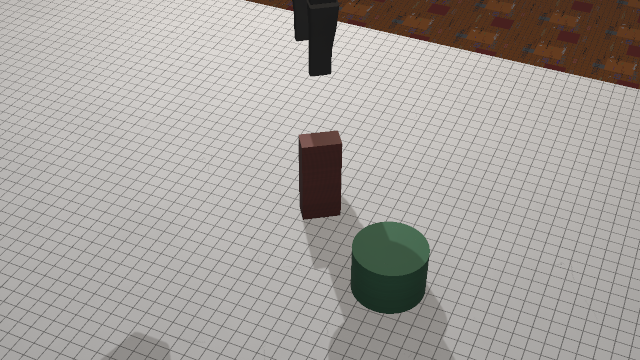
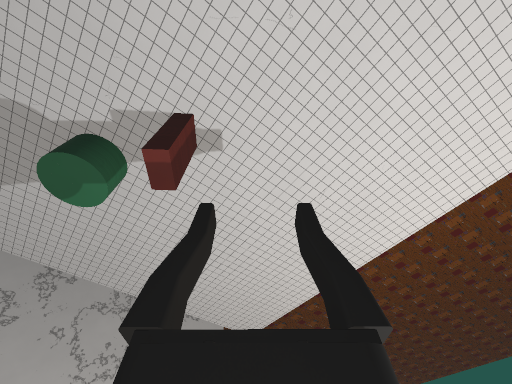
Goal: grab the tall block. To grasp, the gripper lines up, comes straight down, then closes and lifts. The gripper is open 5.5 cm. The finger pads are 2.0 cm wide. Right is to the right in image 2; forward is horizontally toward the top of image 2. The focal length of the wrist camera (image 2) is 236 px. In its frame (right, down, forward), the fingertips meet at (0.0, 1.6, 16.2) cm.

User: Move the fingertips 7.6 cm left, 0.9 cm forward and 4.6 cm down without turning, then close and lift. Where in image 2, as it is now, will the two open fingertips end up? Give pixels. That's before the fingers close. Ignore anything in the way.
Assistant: (129, 169) and (196, 169)

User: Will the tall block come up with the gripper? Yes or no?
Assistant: Yes
